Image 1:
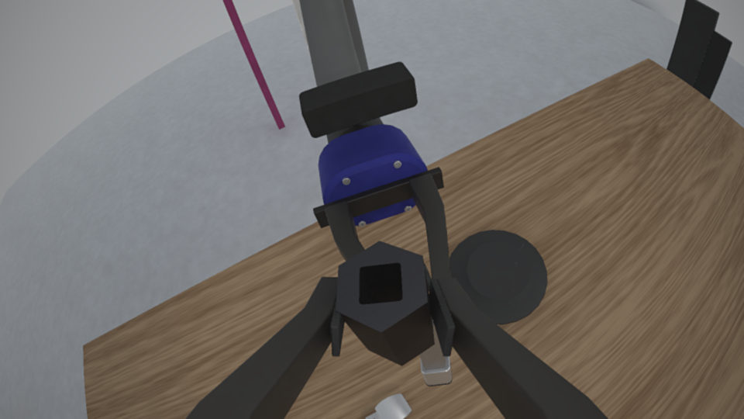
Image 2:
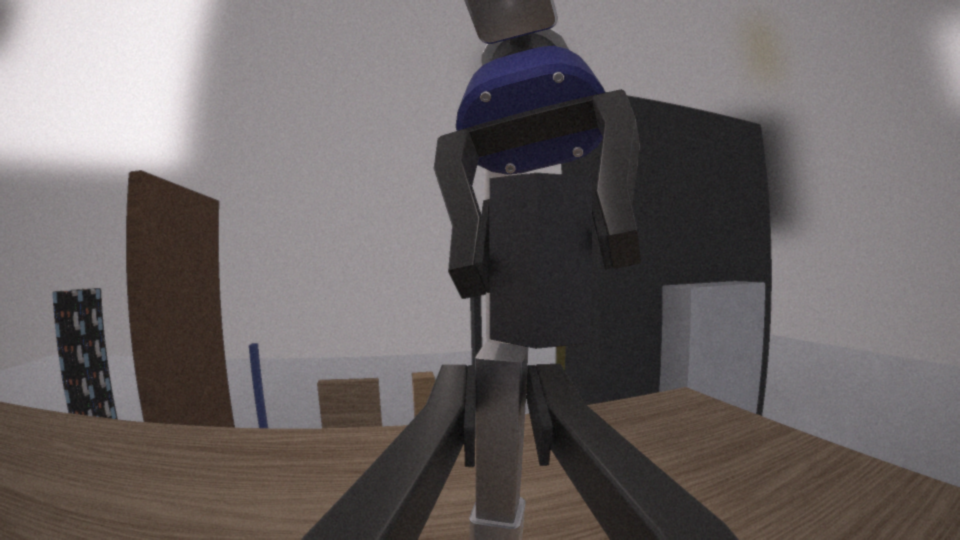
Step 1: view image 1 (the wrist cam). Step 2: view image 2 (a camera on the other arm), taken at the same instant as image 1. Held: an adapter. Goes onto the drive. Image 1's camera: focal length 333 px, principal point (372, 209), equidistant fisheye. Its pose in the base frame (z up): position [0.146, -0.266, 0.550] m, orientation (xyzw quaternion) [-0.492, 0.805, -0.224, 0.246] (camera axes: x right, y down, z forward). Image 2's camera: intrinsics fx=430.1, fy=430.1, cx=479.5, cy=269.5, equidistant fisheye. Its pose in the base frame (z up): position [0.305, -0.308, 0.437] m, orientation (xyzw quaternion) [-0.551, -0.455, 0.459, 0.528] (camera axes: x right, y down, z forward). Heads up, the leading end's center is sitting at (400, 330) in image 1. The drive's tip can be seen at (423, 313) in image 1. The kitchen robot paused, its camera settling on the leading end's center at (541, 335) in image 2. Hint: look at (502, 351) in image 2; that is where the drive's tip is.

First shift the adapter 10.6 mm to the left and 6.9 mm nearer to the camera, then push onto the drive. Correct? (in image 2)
No. Tilt the adapter's back end 7 deg nearer to the camera, pivoting on its leading end. Then make that move, and guide it straight on.

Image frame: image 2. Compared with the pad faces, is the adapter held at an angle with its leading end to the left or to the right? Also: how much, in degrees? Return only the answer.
left, 13 deg
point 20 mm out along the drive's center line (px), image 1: (416, 288)
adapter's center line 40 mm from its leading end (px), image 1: (382, 288)
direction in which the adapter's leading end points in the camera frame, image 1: [0.21, 0.63, 0.75]
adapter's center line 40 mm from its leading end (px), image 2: (542, 194)
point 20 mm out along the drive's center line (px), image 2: (504, 280)
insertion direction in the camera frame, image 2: [0.00, 0.98, 0.19]
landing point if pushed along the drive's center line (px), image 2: (541, 344)
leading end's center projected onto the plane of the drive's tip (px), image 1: (401, 332)

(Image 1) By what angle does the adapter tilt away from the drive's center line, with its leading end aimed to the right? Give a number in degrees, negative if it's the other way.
0
